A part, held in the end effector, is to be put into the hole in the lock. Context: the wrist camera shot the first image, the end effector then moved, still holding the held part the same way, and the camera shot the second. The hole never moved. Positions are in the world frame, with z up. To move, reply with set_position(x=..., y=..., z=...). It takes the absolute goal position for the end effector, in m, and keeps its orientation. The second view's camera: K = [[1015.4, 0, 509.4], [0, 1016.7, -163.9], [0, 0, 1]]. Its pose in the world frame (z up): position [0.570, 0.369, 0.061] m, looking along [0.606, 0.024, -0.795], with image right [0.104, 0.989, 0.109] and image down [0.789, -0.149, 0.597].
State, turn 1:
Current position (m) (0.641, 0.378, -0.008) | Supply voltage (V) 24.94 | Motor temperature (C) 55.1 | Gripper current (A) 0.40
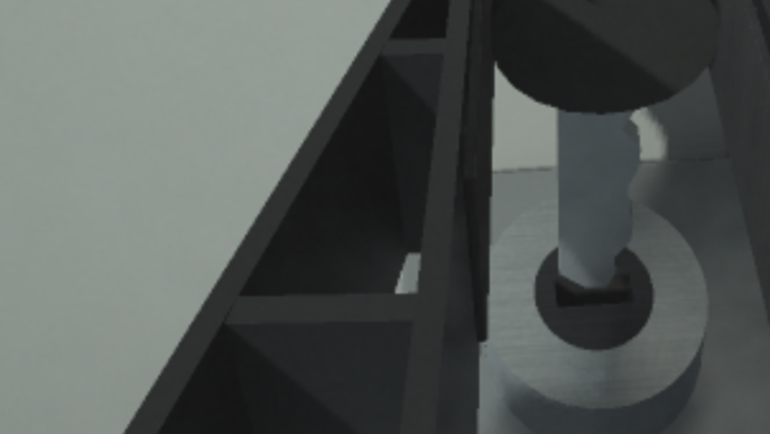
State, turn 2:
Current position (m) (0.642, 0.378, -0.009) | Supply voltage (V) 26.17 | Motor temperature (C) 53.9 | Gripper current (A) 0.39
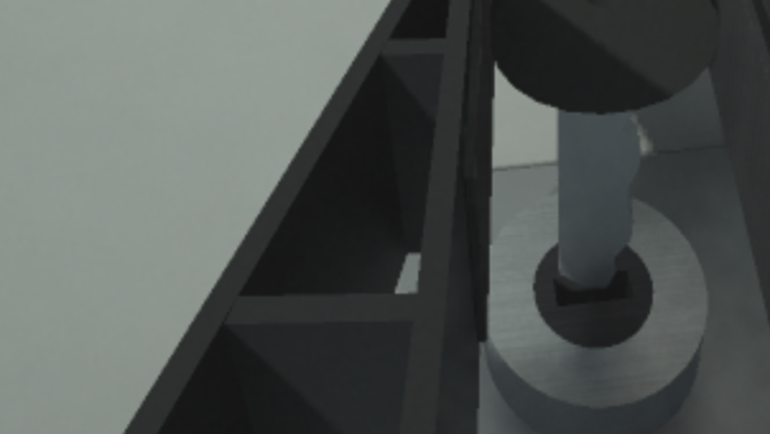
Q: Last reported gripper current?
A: 0.39 A

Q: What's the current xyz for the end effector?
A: (0.642, 0.378, -0.009)

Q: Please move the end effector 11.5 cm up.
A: set_position(x=0.642, y=0.378, z=0.106)

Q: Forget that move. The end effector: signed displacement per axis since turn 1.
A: (0.001, 0.000, -0.001)
